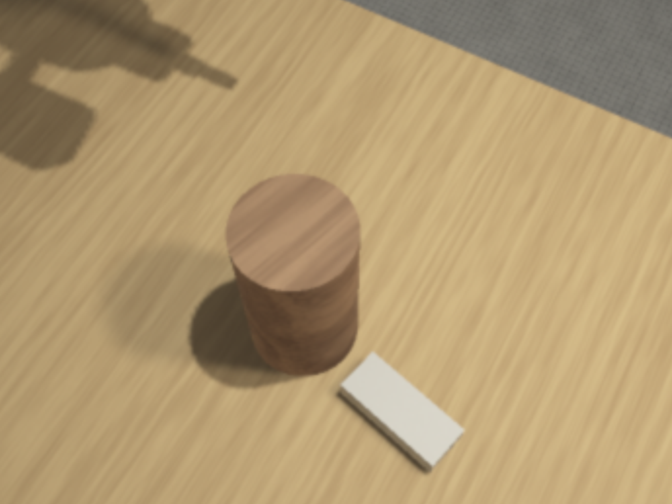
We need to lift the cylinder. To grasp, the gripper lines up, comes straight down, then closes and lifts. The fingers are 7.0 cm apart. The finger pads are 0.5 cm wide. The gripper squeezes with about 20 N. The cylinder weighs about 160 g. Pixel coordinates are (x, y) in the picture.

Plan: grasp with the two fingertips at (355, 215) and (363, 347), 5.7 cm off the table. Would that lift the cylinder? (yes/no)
no
